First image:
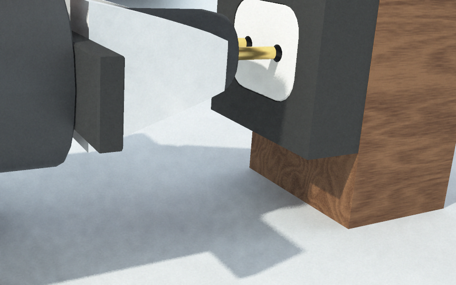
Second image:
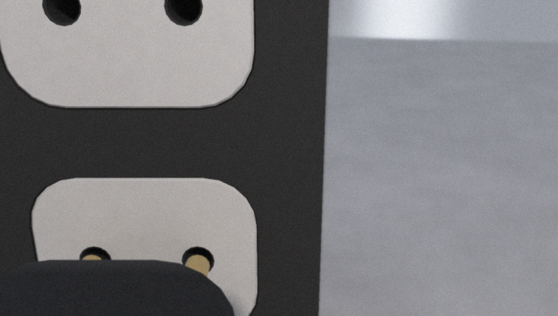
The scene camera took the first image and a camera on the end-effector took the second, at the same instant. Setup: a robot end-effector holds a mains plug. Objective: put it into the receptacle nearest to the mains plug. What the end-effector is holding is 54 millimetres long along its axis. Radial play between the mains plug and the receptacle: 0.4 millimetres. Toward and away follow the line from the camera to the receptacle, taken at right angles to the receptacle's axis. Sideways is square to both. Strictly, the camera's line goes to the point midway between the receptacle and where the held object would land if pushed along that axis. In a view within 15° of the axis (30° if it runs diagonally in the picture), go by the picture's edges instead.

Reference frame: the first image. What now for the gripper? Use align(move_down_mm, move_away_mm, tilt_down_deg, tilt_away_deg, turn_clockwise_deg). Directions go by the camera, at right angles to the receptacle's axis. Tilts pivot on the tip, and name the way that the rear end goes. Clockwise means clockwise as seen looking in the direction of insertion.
align(0.2, 0.3, 0, 0, 0)
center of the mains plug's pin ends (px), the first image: (258, 48)
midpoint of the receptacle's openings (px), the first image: (261, 48)
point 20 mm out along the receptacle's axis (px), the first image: (212, 49)
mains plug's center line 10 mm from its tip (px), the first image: (234, 48)
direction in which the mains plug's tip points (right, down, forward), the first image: [0.86, -0.09, 0.49]
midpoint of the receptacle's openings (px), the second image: (146, 260)
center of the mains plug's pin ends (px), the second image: (145, 264)
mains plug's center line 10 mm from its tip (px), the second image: (130, 296)
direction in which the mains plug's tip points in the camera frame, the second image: [0.00, -0.32, 0.95]
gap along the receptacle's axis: 2 mm
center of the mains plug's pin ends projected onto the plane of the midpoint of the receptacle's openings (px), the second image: (148, 259)
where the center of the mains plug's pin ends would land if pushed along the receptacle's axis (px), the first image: (262, 47)
